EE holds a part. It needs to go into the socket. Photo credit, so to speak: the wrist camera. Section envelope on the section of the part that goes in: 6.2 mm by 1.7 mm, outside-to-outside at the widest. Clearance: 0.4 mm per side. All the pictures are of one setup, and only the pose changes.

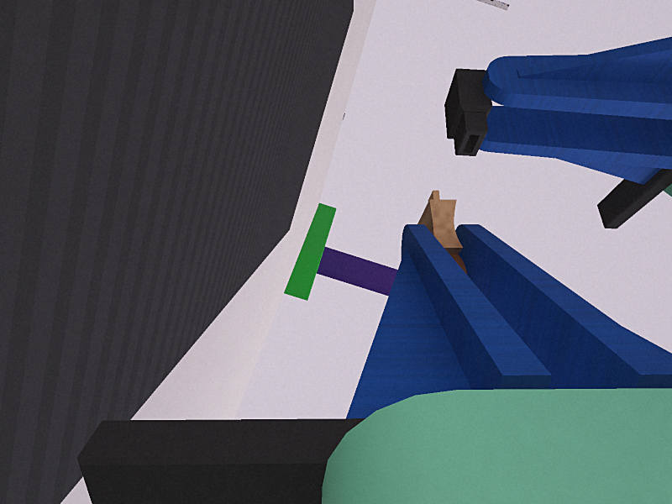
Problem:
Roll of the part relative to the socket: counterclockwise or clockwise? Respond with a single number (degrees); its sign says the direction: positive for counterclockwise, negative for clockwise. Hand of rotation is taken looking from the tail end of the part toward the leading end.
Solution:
0

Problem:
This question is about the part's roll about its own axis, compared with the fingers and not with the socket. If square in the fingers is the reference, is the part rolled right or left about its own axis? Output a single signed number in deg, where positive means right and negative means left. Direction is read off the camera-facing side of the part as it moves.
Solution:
0

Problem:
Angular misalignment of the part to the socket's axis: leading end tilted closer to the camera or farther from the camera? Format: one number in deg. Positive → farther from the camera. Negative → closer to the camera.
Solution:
-8

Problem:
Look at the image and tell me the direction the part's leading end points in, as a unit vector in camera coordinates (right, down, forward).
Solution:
[-0.01, -0.94, 0.35]

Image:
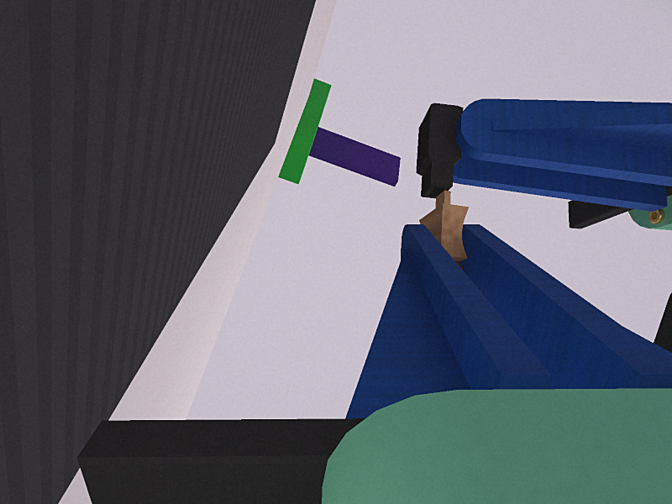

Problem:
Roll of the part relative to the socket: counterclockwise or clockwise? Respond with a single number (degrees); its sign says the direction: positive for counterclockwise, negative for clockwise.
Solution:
-6

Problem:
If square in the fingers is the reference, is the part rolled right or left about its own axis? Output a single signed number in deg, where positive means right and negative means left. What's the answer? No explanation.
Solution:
8

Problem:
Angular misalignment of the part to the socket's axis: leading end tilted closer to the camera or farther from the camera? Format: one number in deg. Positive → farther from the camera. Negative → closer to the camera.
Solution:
0

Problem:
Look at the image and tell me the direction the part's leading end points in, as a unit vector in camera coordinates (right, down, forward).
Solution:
[0.09, -0.98, 0.19]

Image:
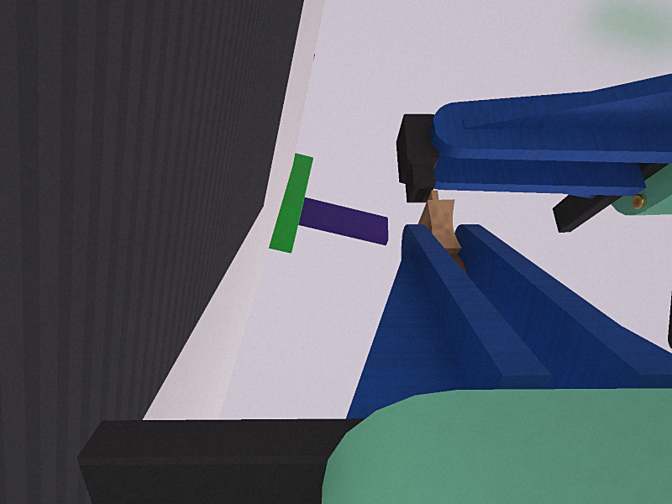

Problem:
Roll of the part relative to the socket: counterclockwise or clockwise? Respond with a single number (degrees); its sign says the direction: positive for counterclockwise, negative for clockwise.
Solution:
3

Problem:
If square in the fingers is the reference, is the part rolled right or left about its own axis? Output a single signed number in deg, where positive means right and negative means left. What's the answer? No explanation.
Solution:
-2

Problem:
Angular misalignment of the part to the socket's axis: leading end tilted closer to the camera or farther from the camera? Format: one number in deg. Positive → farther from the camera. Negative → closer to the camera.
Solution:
0

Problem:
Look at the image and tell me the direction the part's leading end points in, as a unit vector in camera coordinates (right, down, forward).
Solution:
[-0.02, -0.94, 0.34]

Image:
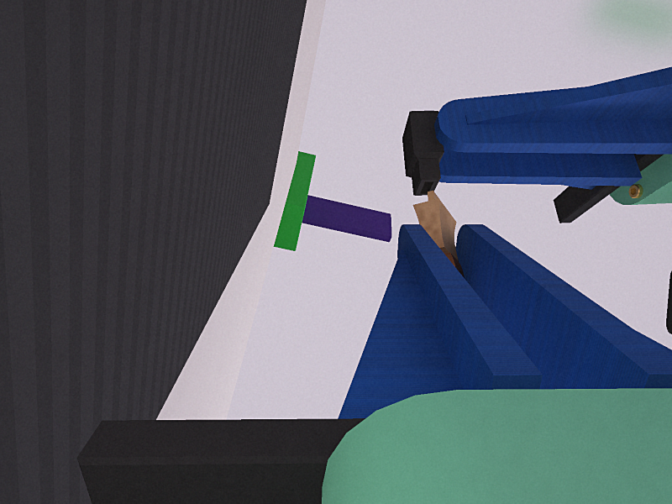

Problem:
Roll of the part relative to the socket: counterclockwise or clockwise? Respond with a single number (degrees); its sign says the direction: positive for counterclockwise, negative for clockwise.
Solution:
31

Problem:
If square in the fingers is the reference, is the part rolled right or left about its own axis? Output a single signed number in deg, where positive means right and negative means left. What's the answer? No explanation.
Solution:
-31

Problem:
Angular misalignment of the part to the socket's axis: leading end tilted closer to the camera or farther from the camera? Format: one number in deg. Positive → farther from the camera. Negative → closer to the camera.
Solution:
1

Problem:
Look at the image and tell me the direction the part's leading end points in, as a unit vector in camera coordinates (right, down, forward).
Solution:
[-0.01, -0.94, 0.35]

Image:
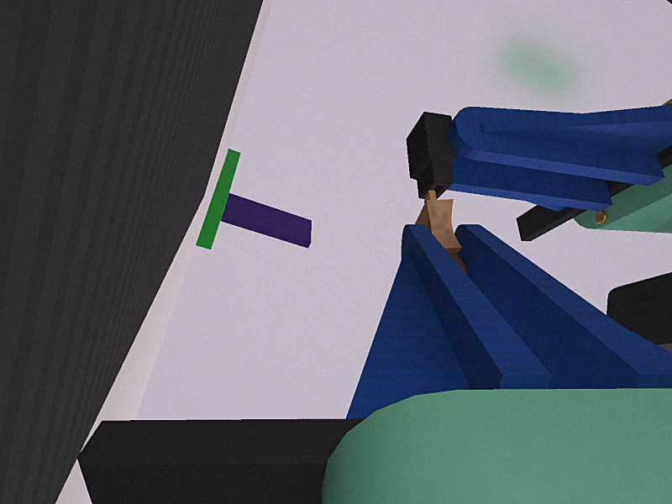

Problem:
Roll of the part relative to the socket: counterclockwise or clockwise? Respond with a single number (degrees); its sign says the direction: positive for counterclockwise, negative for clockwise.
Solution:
13

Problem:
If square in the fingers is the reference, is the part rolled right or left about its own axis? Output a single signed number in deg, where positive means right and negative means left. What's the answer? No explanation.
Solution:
0

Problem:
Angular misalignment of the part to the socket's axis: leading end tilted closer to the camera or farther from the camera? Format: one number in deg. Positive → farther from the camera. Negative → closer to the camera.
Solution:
-1

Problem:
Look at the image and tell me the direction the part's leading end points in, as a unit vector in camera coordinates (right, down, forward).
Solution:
[-0.05, -0.94, 0.34]

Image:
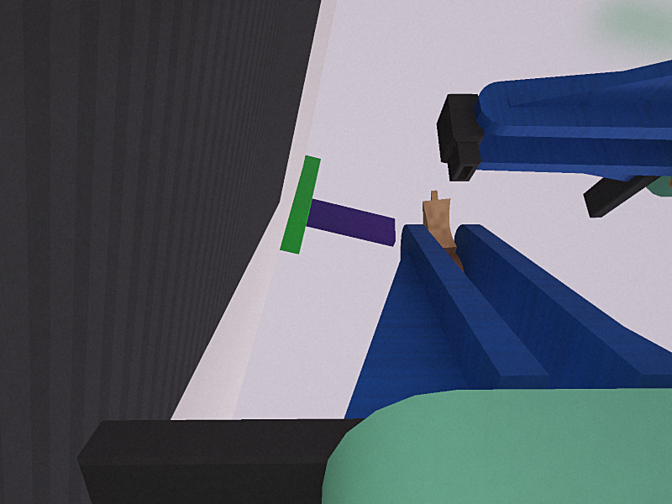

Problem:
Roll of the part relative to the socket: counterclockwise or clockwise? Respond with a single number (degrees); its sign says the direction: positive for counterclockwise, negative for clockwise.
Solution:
13

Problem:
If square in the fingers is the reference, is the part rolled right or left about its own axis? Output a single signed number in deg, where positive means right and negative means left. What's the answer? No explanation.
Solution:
-13

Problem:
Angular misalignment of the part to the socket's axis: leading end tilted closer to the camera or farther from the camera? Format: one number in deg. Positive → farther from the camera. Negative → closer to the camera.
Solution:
0

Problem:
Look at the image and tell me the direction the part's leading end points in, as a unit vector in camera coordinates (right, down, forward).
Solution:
[-0.01, -0.94, 0.35]
